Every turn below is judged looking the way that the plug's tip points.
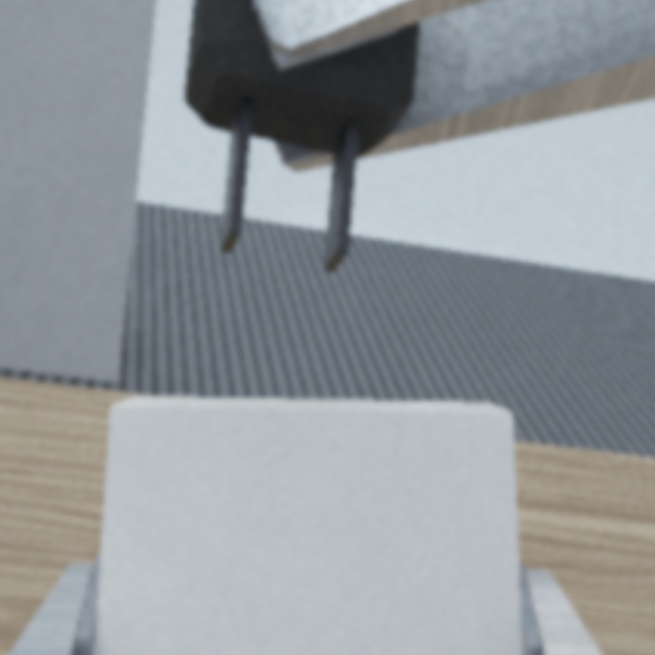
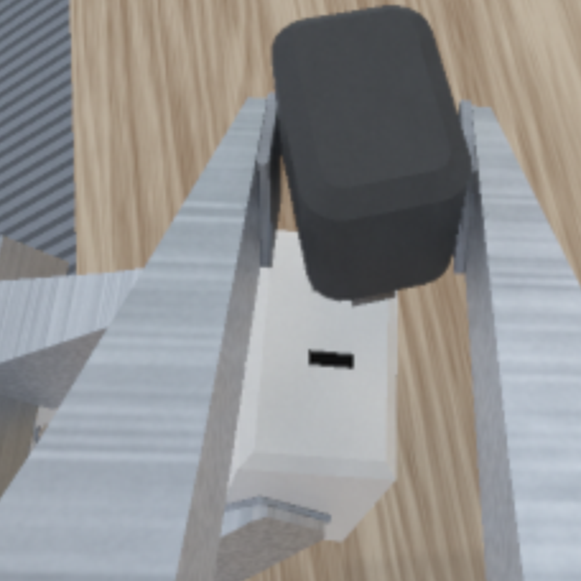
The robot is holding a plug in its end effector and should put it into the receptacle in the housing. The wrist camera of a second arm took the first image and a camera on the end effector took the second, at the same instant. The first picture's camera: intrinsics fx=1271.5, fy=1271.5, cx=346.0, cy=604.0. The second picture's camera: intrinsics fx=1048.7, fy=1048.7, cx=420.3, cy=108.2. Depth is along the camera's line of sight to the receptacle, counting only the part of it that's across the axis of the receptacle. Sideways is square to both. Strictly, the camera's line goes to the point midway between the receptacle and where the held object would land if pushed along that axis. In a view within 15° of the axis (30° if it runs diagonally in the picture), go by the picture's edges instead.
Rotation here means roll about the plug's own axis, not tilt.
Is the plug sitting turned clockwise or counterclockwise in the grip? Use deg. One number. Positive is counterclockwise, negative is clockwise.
14
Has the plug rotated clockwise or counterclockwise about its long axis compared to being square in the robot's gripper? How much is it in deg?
Counterclockwise, 14°
